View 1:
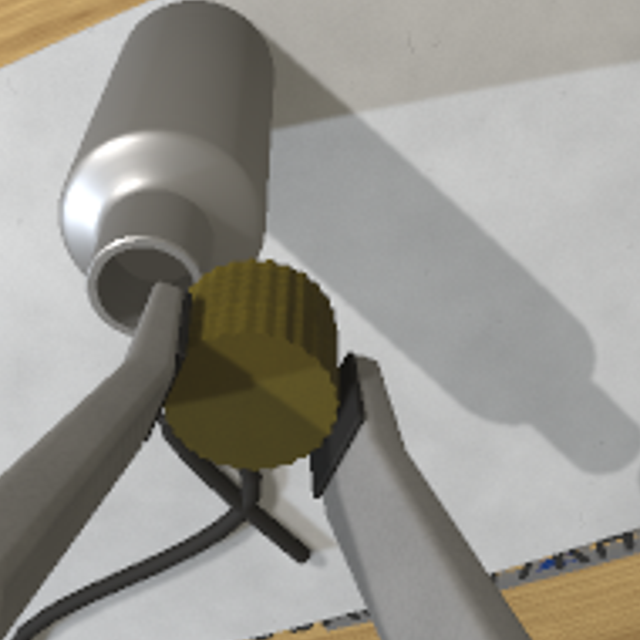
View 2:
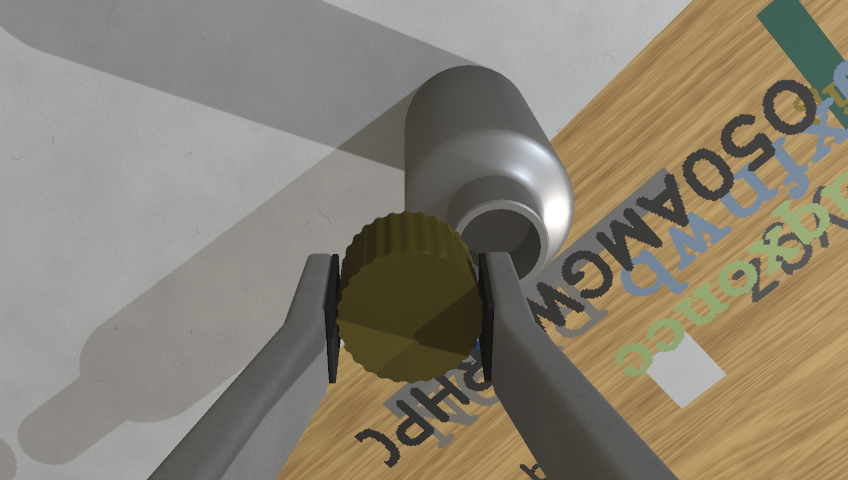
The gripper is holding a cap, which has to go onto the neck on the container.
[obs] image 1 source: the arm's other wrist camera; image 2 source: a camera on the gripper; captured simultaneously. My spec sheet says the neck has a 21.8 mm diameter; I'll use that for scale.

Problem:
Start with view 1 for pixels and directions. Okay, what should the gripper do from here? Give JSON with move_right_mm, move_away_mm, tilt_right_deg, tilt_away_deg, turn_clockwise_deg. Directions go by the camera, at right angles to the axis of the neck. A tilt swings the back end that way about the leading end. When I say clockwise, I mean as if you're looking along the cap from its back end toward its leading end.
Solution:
{"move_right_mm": -20.3, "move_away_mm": -1.4, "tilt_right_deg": 1, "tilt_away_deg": 0, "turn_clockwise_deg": 0}
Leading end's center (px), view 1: (257, 327)
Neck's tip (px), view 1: (145, 290)
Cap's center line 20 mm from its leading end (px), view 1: (250, 398)
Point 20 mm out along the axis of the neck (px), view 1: (131, 357)
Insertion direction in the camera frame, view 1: [0.02, -0.55, 0.83]
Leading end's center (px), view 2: (407, 273)
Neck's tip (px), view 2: (499, 248)
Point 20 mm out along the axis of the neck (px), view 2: (509, 286)
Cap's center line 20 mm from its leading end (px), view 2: (410, 314)
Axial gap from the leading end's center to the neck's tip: 4.6 mm
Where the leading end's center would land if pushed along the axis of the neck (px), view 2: (407, 264)
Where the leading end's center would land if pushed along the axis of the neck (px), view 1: (258, 312)
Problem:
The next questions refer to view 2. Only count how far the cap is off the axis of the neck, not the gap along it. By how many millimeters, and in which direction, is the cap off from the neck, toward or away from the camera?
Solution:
1.1 mm away from the camera
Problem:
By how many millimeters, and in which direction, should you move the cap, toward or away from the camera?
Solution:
1.1 mm toward the camera
